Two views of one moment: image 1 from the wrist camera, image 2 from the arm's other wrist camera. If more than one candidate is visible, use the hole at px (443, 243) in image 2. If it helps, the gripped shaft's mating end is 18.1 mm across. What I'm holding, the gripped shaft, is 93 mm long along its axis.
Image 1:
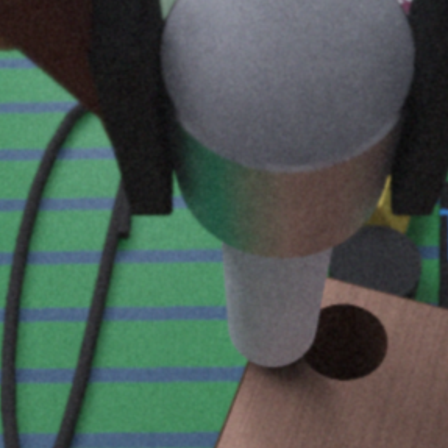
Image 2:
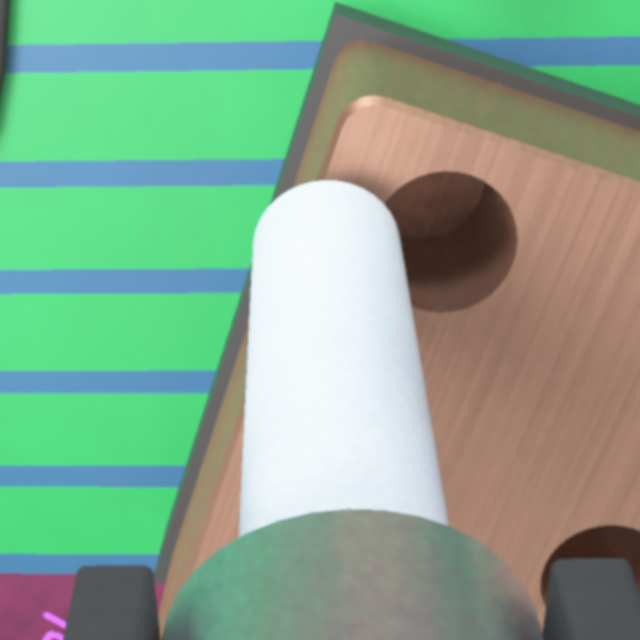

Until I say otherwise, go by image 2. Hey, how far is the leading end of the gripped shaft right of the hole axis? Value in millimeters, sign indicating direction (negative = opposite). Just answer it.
-14.6

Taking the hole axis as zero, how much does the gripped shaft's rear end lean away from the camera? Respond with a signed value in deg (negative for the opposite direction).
+11.3

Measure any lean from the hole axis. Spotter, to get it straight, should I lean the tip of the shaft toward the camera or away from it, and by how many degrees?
Away from the camera, 11.3°

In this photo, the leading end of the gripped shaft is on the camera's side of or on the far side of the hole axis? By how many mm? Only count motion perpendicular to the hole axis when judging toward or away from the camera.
3.5 mm to the camera's side

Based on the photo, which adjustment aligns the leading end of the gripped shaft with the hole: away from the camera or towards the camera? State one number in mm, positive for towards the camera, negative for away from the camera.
-3.5

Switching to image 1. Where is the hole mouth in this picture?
[343, 341]

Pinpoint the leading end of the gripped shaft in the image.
[272, 326]

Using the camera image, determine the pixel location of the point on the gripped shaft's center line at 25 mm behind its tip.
[274, 281]

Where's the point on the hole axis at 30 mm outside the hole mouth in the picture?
[352, 260]

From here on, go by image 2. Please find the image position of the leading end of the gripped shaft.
[326, 245]

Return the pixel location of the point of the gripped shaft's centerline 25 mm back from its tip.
[332, 351]

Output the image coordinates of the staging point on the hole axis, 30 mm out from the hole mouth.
[468, 321]

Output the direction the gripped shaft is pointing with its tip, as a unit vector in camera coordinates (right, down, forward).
[0.01, -0.56, 0.83]

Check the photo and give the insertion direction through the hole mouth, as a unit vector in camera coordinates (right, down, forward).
[0.04, -0.38, 0.92]

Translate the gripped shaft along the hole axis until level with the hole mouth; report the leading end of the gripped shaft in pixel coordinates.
[326, 235]

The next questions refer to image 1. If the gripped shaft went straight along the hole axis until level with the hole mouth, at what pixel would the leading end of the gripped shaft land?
[272, 337]

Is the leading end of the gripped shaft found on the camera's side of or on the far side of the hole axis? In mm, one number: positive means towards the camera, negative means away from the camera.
-0.3

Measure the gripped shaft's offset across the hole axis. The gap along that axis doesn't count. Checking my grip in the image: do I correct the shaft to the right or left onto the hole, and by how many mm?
Right, 15.1 mm
